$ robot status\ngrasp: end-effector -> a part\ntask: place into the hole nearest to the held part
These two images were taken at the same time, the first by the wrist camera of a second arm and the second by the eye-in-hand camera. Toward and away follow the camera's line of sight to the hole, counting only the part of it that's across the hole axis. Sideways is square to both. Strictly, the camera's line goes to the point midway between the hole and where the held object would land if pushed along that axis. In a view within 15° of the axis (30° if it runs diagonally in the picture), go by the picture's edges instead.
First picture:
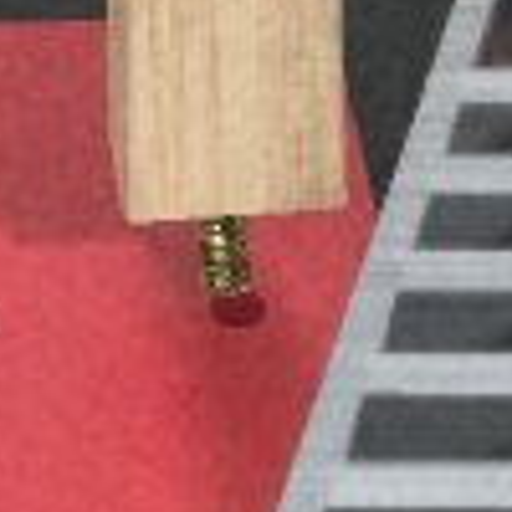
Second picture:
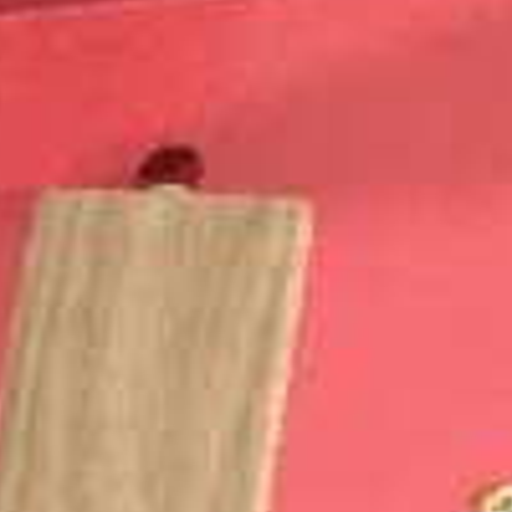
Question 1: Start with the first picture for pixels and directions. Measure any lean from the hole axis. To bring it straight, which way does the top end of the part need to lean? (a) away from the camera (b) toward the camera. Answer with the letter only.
b
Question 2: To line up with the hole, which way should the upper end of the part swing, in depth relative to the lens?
Toward the lens
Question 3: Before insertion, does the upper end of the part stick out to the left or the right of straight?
left
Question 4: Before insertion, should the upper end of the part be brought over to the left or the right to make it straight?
right
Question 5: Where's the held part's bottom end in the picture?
(226, 283)
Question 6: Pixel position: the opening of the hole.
(238, 307)
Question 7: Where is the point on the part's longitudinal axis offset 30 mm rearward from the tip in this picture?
(221, 48)
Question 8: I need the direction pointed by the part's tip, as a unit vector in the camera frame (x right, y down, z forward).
[0.02, 0.94, 0.33]
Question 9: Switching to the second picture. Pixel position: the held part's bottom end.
(167, 206)
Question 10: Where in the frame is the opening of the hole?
(168, 174)
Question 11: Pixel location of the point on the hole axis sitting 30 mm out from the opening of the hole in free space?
(216, 351)
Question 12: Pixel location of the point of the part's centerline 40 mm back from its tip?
(123, 468)
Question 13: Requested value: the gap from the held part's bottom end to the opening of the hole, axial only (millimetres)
3.4 mm
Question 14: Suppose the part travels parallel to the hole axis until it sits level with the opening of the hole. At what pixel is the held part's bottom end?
(162, 187)
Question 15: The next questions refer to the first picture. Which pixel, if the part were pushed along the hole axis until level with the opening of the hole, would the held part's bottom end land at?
(225, 305)
